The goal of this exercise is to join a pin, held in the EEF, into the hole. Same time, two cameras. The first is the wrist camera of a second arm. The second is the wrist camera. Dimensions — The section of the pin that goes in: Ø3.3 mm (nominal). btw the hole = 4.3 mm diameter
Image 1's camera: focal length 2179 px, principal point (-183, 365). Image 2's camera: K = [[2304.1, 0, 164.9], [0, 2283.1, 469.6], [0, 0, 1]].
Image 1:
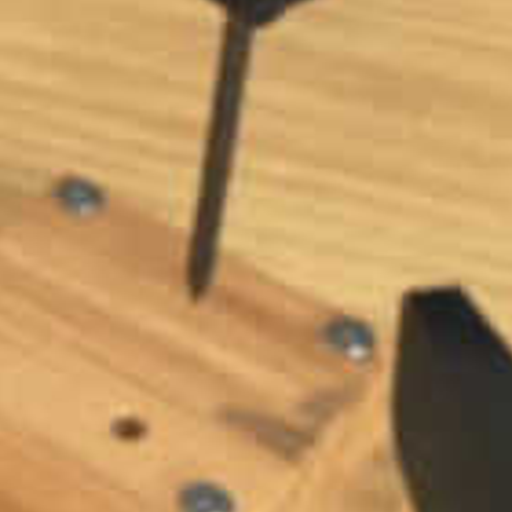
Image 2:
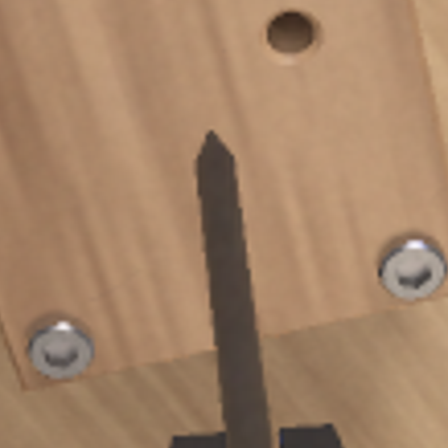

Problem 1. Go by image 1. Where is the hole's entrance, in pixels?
(128, 424)
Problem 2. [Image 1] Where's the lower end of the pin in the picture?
(194, 304)
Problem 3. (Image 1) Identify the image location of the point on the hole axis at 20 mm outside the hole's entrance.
(148, 310)
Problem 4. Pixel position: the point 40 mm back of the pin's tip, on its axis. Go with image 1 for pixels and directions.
(237, 37)
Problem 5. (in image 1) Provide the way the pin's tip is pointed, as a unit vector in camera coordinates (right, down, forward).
[0.01, 0.68, 0.73]
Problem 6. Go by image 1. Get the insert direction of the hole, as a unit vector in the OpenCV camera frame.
[-0.02, 0.68, 0.74]
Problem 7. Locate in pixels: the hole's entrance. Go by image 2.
(291, 37)
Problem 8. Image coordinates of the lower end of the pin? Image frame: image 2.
(211, 131)
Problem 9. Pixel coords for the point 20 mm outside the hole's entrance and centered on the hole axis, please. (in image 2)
(308, 153)
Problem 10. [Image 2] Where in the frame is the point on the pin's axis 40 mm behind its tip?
(248, 433)
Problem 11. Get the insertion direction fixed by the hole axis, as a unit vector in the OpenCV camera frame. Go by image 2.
[-0.03, -0.63, 0.78]
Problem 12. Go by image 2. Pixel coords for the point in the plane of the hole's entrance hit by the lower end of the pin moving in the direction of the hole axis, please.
(203, 37)
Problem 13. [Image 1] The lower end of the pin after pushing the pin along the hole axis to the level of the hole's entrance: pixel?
(175, 396)
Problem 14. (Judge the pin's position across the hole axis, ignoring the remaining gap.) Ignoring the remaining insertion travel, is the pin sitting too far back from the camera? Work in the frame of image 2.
No.
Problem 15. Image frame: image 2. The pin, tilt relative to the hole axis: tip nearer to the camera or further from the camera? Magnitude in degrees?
nearer, 1°
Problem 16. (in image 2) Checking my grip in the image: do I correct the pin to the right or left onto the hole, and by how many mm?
Right, 7.7 mm
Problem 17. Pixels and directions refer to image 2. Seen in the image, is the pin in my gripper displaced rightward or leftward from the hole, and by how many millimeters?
Leftward, 7.7 mm
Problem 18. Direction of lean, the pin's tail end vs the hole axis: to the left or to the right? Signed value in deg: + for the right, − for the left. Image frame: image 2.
1
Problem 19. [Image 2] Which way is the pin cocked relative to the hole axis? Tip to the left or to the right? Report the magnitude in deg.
left, 1°
